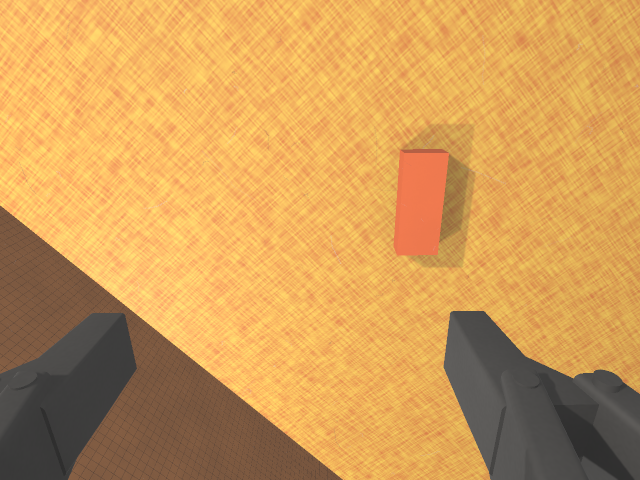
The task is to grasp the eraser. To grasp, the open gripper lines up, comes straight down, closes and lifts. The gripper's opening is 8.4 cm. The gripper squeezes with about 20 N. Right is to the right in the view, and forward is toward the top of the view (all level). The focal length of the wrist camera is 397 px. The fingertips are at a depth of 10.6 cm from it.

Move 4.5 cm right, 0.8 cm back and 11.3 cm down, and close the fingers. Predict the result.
The fingers miss it, and close on air.
